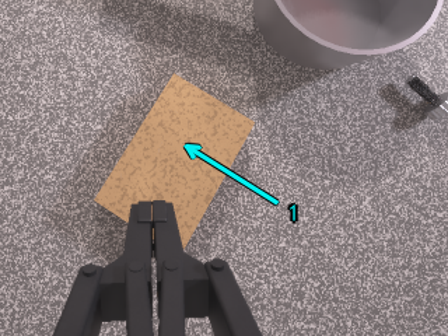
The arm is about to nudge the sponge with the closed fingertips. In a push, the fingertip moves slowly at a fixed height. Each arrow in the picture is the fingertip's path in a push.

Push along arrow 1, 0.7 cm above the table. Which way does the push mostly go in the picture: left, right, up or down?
left

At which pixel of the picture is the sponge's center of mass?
(175, 161)

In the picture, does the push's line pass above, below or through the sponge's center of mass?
Above it

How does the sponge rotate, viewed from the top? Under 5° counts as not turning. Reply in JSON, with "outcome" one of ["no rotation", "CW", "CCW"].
{"outcome": "CCW"}
